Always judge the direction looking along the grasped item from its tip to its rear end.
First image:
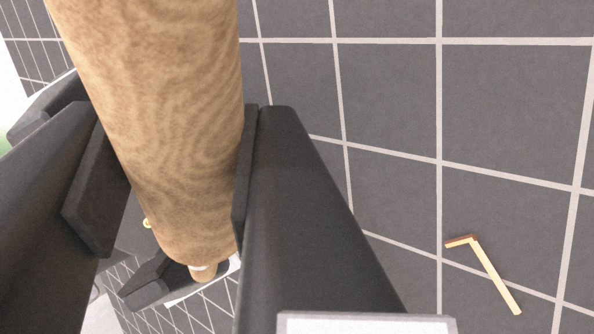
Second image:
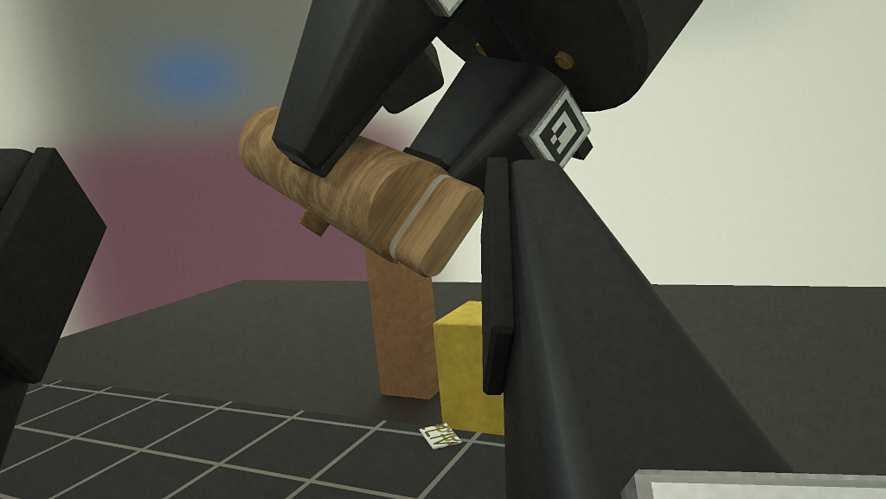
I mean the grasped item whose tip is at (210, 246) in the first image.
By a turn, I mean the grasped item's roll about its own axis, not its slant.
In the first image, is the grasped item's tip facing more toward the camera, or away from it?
Away
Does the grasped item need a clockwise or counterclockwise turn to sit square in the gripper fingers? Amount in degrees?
4 deg clockwise
